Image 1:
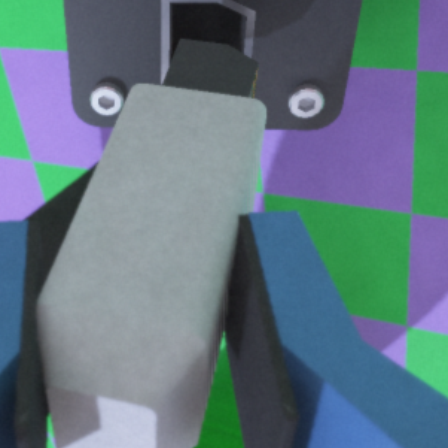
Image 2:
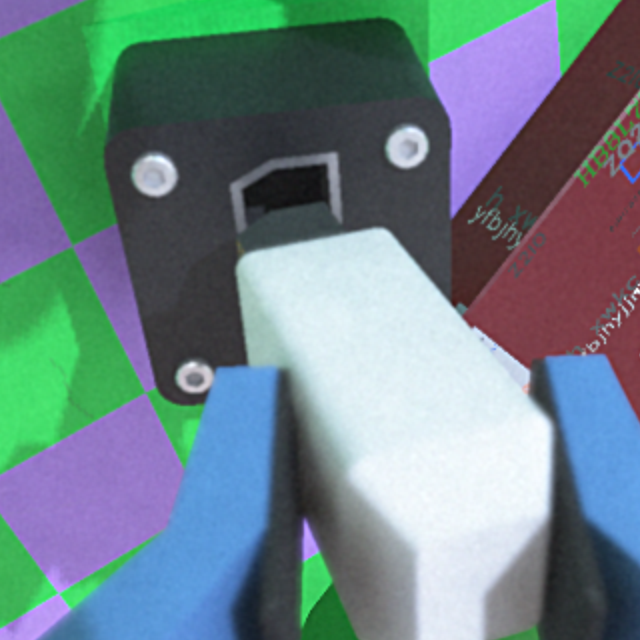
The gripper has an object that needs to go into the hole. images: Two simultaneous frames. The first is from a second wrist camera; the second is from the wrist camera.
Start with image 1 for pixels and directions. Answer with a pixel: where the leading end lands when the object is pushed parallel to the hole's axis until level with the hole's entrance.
(216, 48)
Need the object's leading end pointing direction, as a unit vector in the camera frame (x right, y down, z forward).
[0.28, -0.73, 0.63]
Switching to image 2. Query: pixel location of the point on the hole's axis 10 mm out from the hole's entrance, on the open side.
(296, 262)
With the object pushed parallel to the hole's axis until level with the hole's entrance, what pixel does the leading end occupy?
(277, 222)
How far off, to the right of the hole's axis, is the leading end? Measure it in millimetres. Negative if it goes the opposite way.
-1
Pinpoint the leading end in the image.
(284, 264)
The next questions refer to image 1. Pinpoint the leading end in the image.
(216, 87)
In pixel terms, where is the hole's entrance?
(206, 48)
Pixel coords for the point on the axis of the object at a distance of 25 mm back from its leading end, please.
(174, 214)
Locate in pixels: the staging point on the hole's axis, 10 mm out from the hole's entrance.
(206, 86)
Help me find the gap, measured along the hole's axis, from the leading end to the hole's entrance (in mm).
10
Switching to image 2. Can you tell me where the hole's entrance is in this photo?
(289, 220)
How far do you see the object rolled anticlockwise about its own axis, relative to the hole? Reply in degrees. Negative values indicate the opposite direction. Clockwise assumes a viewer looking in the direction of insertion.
-1
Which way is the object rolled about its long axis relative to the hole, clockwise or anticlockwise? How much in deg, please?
1° clockwise
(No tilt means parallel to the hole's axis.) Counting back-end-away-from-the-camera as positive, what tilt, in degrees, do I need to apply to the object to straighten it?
3 degrees
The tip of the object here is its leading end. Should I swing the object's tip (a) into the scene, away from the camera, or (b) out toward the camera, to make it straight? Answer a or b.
b
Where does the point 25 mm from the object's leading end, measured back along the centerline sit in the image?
(353, 378)
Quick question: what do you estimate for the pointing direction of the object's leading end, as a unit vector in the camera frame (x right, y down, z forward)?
[-0.32, -0.56, 0.76]
